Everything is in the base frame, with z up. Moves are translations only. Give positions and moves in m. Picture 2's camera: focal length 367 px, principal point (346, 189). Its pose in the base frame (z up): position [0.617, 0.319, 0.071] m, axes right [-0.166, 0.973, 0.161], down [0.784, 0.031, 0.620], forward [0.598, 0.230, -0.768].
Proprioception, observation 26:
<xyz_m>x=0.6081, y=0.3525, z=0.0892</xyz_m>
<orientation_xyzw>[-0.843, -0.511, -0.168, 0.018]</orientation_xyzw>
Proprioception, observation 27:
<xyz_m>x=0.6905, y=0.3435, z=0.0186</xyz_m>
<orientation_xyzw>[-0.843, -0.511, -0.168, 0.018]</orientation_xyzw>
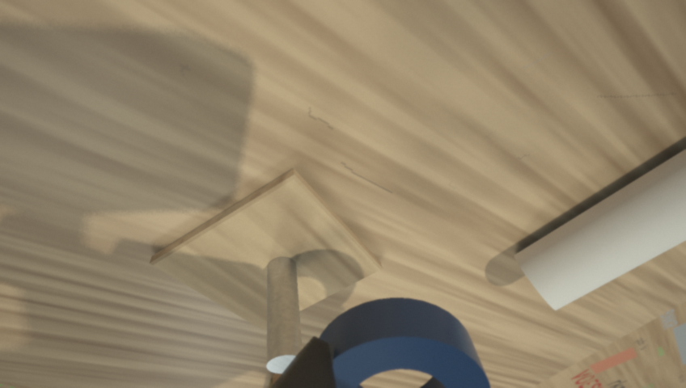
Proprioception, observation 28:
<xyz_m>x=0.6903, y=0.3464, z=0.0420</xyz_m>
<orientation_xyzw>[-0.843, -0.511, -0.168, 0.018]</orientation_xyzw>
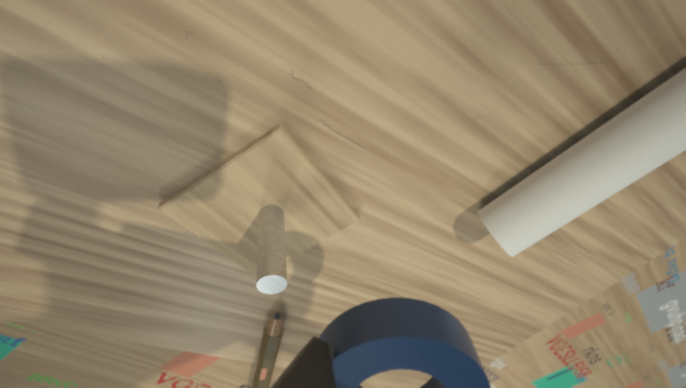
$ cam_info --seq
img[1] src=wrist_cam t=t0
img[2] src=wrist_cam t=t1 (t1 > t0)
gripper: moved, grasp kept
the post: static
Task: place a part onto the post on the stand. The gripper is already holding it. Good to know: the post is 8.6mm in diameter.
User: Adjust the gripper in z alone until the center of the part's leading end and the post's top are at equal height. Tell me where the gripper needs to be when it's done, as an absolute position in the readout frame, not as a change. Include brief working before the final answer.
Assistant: Now at x=0.6903, y=0.3464, z=0.0420
Move by x=0.0000, y=0.0000, z=-0.0305
x: 0.6903 + 0.0000 = 0.6903
y: 0.3464 + 0.0000 = 0.3464
z: 0.0420 - 0.0305 = 0.0115
Final answer: x=0.6903, y=0.3464, z=0.0115
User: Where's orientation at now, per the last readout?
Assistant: [-0.843, -0.511, -0.168, 0.018]
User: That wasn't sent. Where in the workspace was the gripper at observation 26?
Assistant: x=0.6081, y=0.3525, z=0.0892
